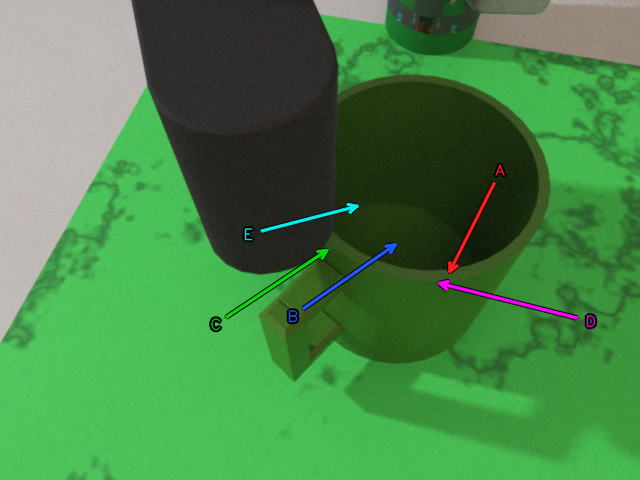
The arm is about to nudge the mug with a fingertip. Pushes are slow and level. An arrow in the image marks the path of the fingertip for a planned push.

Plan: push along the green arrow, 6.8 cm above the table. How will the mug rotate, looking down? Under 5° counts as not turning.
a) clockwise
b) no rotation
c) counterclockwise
b

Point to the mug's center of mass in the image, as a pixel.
[391, 248]
